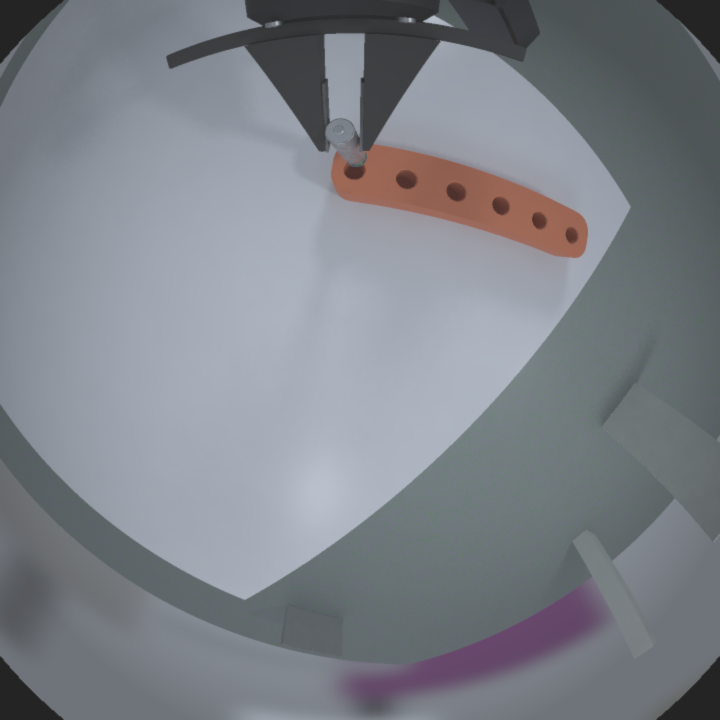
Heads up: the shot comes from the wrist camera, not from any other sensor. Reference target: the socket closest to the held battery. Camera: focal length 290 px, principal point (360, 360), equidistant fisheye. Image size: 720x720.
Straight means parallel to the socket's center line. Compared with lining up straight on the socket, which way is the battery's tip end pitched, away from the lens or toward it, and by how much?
Away from the lens, 6°
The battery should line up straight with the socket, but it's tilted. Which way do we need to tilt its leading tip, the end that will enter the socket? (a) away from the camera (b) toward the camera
b
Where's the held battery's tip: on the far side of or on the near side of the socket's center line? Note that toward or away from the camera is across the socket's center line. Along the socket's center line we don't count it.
Far side
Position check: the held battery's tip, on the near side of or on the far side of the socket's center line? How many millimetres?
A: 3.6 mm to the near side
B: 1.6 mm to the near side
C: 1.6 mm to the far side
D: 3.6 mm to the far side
D
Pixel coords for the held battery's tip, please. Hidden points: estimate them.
(356, 157)
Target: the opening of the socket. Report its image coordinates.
(354, 169)
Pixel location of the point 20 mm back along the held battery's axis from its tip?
(349, 147)
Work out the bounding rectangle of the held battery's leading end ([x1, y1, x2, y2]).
[345, 148, 366, 166]
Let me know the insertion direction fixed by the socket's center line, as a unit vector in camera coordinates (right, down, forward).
[-0.01, -0.35, 0.94]
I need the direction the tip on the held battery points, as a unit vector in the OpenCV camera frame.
[0.12, -0.44, 0.89]
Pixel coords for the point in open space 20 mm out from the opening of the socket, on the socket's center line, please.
(353, 157)
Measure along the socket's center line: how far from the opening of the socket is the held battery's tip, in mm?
9.9 mm
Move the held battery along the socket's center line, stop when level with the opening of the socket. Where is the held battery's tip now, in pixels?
(356, 163)
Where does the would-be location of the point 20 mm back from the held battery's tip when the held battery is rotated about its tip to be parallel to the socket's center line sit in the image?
(356, 142)
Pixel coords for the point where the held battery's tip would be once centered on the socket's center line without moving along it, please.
(353, 164)
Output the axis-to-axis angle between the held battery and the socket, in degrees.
10
